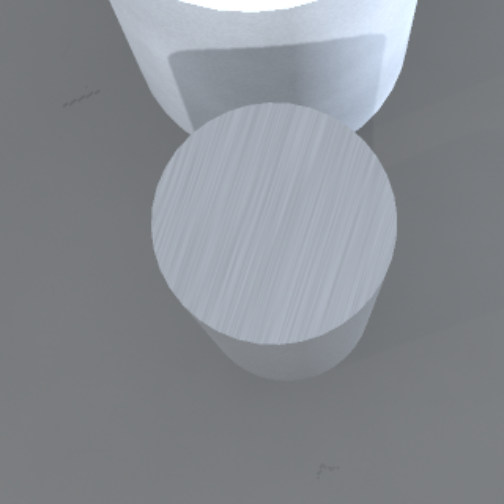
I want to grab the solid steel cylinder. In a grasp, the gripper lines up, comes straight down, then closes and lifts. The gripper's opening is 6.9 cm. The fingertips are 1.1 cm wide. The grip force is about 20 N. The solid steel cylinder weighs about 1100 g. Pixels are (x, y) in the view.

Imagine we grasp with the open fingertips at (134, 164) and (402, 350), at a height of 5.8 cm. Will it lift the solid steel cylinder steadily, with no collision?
Yes
